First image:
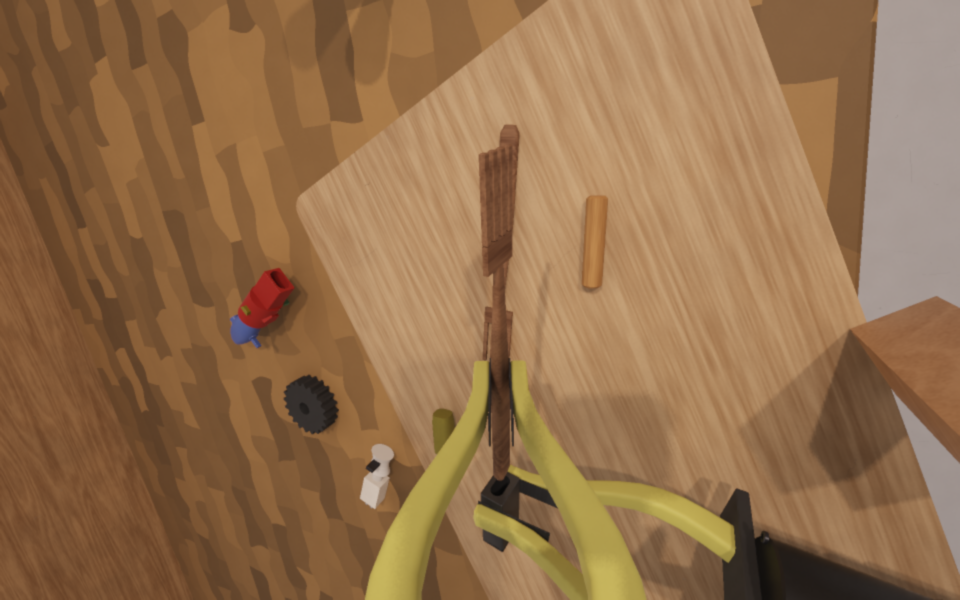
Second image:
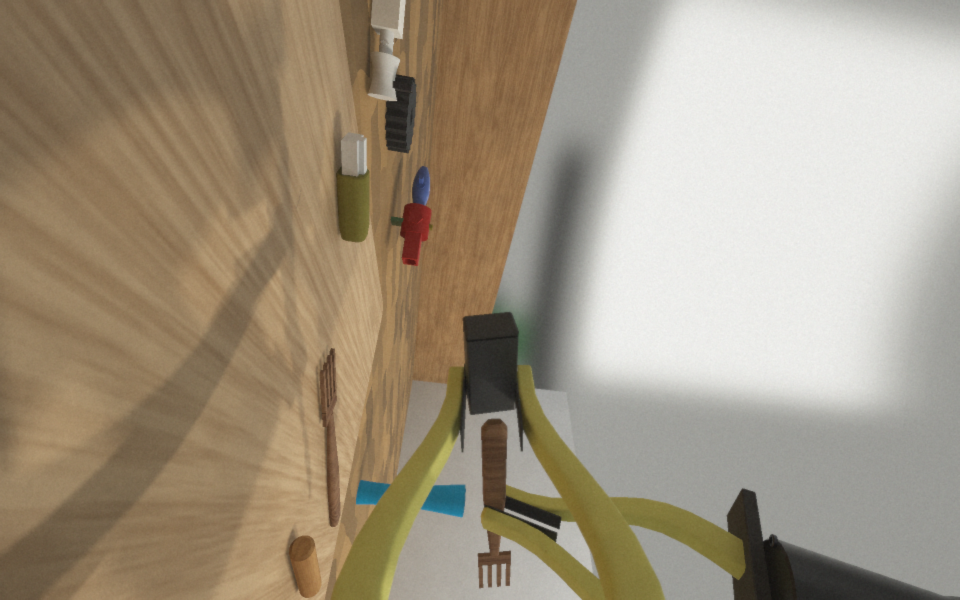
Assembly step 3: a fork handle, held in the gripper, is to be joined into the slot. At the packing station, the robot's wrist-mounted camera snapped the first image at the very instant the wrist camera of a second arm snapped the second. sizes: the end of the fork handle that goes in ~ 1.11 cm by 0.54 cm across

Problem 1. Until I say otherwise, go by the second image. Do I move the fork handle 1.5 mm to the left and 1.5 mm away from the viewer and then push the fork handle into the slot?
No. Turn the fork handle 4° clockwise, as seen from its rear end. Then make that move, and guide it straight in.

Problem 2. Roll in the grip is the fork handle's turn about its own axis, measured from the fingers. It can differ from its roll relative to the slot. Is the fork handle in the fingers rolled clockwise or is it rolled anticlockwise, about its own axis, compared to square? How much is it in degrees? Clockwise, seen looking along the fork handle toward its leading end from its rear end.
Clockwise, 27°

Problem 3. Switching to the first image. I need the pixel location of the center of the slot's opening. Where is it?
[500, 485]

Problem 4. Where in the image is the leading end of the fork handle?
[501, 474]

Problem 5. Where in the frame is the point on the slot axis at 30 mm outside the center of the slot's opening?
[499, 442]

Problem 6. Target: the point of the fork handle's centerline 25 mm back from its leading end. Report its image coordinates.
[501, 437]

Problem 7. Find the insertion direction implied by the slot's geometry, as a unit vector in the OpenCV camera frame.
[0.04, 0.87, 0.48]

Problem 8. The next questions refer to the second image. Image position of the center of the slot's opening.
[490, 401]

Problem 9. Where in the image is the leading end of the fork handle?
[494, 421]

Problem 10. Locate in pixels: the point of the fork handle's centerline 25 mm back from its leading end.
[494, 459]

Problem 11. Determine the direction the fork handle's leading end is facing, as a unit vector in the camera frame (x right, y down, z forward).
[-0.02, -0.84, -0.54]

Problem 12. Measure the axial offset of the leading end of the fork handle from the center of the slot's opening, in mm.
10.2 mm

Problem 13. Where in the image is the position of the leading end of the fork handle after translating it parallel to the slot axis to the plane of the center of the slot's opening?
[494, 404]

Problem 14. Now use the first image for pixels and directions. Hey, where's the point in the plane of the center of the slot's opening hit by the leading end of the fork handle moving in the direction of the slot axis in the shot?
[502, 488]
